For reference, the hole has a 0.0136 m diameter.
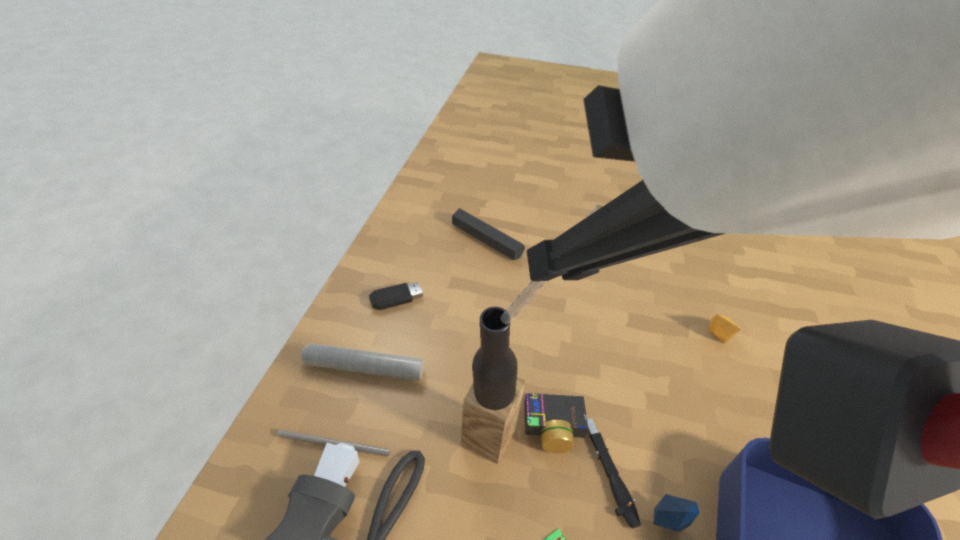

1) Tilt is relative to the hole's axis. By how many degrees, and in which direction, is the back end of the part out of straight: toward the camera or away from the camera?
5°, away from the camera
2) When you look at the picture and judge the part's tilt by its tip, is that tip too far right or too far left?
The tip is too far left.
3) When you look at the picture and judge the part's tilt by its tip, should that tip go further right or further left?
The tip should go further right.
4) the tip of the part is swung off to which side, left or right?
left
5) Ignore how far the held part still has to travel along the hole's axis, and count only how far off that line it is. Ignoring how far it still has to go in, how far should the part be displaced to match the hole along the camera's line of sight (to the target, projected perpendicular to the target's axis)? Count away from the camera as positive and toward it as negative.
+1.1 mm
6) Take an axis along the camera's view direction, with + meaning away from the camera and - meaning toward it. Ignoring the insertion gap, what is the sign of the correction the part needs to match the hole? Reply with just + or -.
+
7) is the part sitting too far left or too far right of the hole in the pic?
too far right
